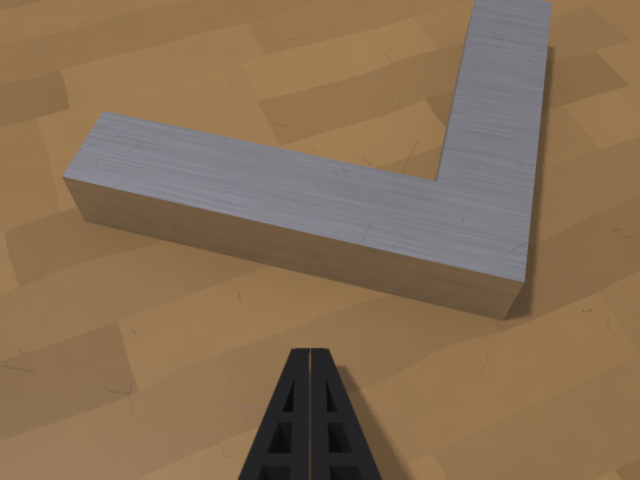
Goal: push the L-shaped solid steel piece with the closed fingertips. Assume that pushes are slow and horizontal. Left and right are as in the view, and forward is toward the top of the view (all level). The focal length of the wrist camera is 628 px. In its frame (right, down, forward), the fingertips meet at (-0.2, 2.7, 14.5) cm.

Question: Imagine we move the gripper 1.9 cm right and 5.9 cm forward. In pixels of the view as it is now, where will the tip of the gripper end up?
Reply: (378, 162)

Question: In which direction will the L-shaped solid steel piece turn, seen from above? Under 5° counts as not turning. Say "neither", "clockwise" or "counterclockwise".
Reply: neither

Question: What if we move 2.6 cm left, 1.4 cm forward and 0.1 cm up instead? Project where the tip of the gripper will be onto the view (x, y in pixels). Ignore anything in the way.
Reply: (203, 303)

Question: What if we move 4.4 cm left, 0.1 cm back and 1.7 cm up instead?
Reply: (94, 327)

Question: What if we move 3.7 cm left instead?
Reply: (148, 357)

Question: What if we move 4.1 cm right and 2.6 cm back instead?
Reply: (507, 474)

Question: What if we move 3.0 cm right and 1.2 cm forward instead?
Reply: (434, 311)
